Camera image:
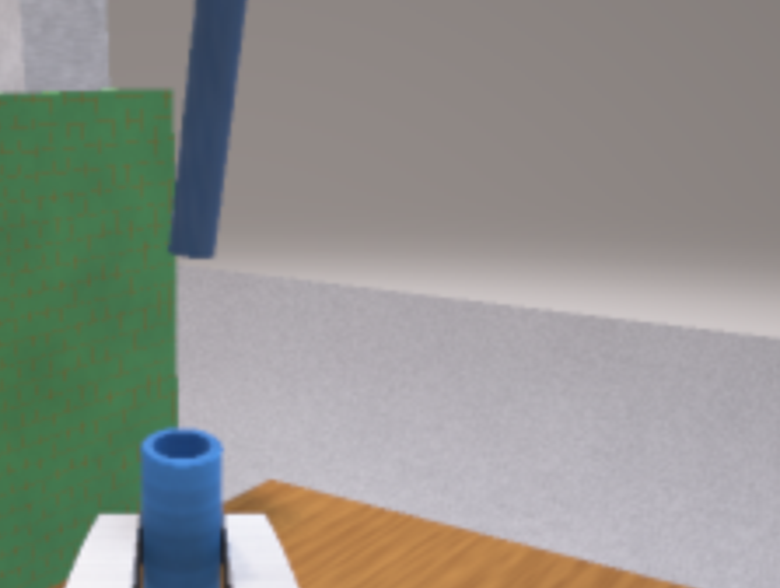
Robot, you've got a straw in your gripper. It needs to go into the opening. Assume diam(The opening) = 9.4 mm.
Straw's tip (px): (191, 253)
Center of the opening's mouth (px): (181, 445)
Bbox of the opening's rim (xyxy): [152, 432, 211, 458]
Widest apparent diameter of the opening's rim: 59 px
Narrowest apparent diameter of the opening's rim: 27 px
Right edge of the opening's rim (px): (211, 445)
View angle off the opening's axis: 63°
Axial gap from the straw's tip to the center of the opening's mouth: 30.1 mm
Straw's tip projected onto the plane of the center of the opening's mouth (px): (190, 442)
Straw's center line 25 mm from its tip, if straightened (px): (192, 62)
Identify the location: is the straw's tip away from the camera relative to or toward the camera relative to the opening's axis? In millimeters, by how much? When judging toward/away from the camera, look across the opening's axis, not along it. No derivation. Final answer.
Away, 0.9 mm
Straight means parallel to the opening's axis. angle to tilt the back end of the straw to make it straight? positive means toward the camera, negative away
+4°
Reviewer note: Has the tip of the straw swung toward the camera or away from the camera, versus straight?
The tip has swung 4° toward the camera.
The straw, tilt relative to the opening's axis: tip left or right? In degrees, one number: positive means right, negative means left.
-7
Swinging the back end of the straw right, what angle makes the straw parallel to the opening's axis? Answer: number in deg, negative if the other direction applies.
-7
